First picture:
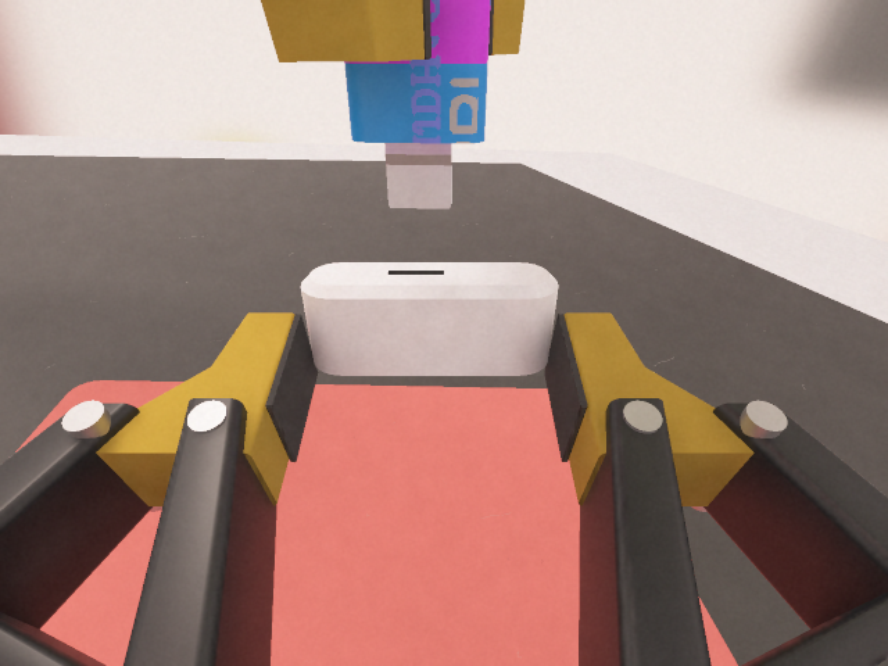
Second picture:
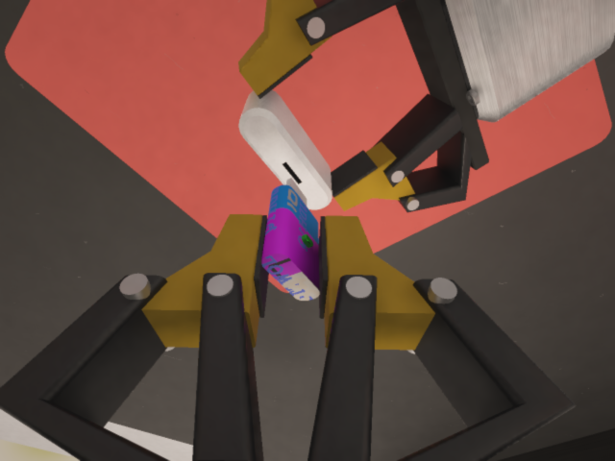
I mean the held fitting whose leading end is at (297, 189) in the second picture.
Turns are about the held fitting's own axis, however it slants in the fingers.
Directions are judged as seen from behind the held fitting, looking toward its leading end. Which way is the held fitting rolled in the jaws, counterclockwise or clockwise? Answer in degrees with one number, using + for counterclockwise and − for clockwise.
30.8

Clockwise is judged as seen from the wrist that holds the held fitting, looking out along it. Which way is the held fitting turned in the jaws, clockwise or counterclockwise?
counterclockwise

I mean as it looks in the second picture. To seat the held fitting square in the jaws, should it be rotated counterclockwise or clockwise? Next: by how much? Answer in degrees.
30.8 deg clockwise

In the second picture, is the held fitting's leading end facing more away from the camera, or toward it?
away

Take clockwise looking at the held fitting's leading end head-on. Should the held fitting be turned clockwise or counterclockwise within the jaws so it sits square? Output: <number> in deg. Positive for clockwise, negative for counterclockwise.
-30.8
